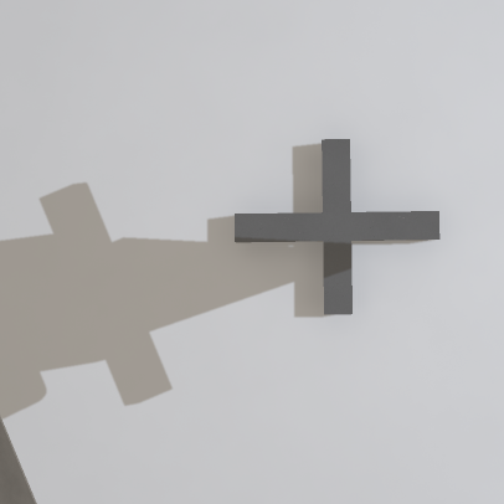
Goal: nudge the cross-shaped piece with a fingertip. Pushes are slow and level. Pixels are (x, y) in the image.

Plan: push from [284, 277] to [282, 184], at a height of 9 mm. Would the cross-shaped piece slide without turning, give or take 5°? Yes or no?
No
